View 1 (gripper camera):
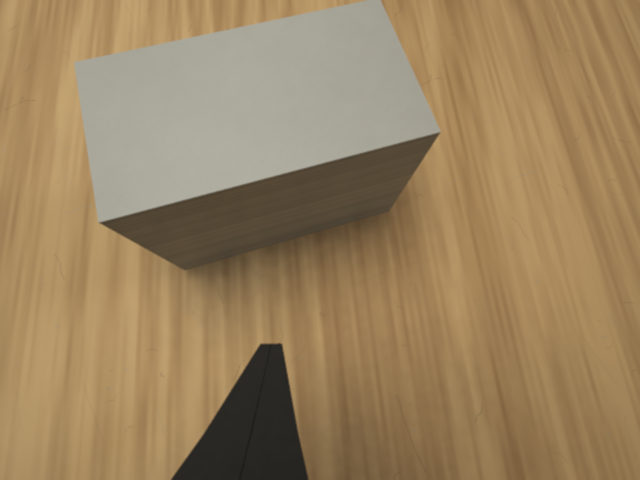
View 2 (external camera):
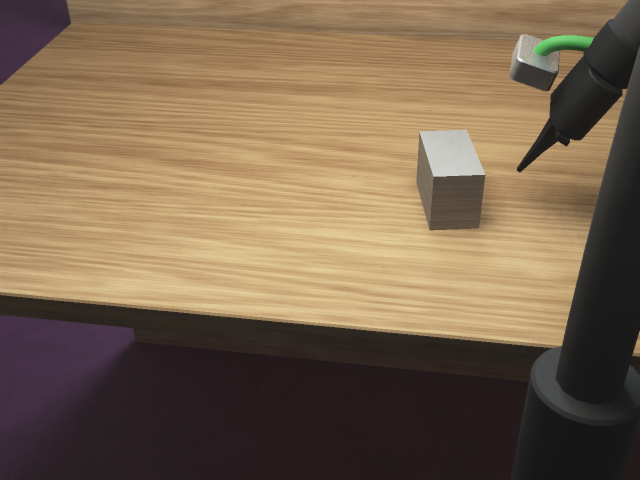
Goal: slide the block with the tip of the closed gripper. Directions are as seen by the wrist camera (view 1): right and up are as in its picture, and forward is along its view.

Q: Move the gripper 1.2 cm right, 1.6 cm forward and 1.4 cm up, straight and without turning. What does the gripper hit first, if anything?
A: Nothing
